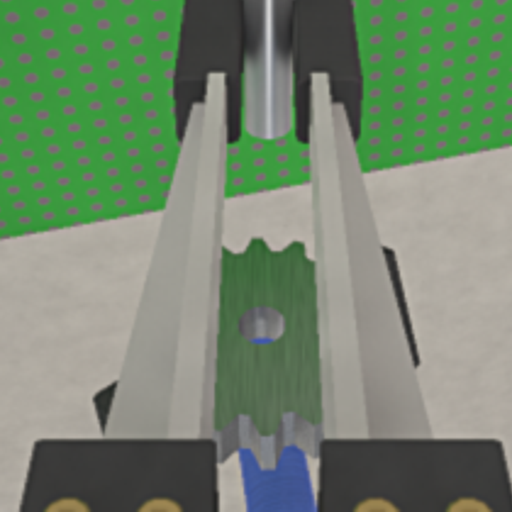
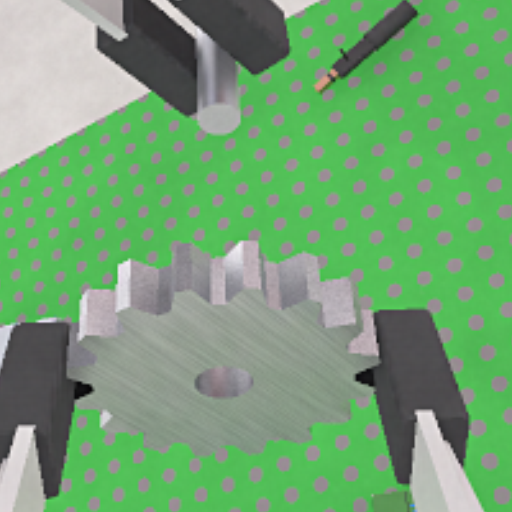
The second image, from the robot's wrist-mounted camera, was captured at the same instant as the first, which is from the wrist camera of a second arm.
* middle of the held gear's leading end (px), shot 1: [261, 324]
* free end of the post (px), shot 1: [268, 124]
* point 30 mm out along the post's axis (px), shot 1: [268, 246]
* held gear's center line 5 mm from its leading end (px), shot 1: [262, 342]
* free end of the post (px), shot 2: [219, 119]
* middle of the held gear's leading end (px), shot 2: [222, 338]
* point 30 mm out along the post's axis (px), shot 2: [223, 234]
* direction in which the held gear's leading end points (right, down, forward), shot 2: [-0.03, -0.79, 0.62]
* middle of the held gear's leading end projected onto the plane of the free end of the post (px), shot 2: [214, 123]
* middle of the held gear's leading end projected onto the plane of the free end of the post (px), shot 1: [260, 123]
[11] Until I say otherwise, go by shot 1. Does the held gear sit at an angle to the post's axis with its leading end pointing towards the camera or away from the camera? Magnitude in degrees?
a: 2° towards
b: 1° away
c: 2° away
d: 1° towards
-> c
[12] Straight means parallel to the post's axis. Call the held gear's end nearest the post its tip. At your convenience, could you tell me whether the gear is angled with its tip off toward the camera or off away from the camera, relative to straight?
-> Away
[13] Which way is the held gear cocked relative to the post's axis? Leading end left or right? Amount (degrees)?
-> 1° left
